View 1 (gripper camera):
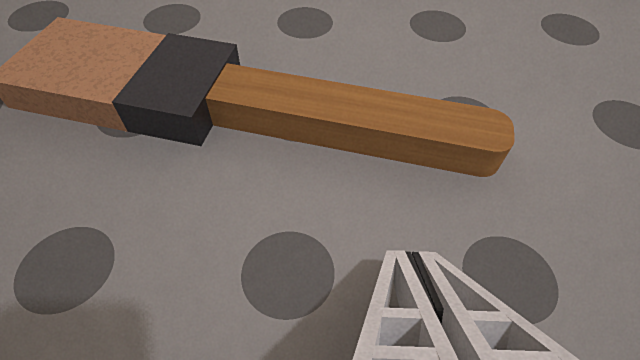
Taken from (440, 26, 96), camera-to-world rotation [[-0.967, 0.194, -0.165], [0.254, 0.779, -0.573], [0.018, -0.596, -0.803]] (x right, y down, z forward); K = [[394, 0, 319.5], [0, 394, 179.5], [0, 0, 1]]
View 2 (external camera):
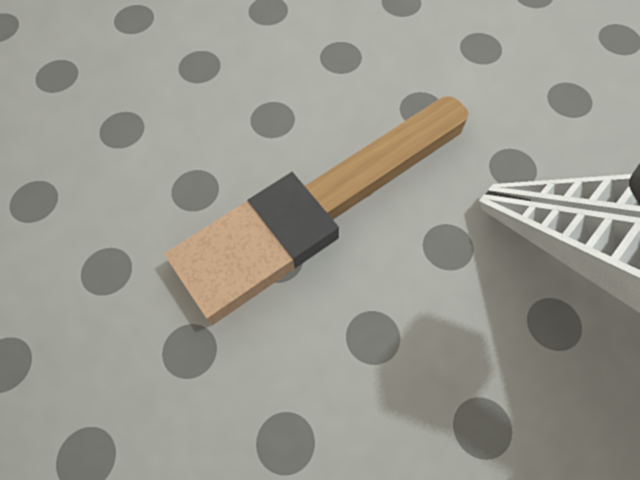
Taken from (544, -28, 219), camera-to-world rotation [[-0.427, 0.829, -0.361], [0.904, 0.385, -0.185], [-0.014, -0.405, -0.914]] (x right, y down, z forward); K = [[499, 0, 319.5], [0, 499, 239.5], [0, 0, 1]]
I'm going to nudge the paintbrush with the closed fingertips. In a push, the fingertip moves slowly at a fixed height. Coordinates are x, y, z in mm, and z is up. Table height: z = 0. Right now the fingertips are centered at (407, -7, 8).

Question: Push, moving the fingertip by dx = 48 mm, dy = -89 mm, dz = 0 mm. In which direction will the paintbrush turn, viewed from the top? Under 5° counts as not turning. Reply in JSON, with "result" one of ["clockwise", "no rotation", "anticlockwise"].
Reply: {"result": "no rotation"}
